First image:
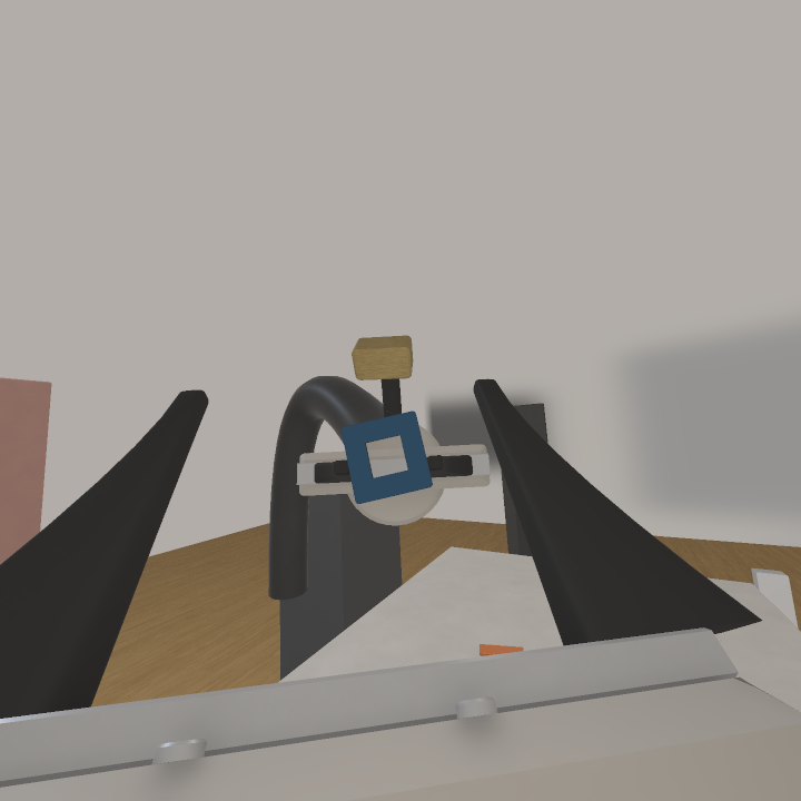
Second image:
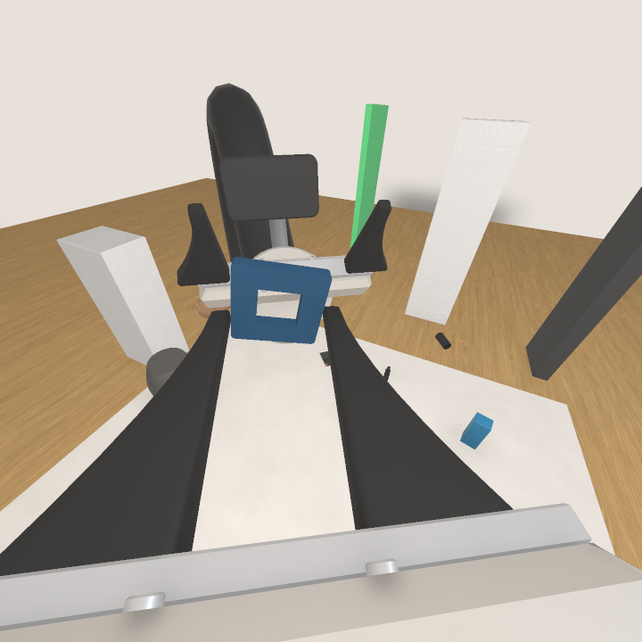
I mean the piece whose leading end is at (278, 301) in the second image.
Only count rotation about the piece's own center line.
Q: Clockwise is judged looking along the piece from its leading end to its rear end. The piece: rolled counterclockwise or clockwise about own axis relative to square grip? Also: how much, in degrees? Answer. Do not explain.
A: counterclockwise, 10°
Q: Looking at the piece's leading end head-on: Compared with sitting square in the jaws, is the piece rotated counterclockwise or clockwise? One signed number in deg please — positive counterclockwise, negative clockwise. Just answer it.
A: 10
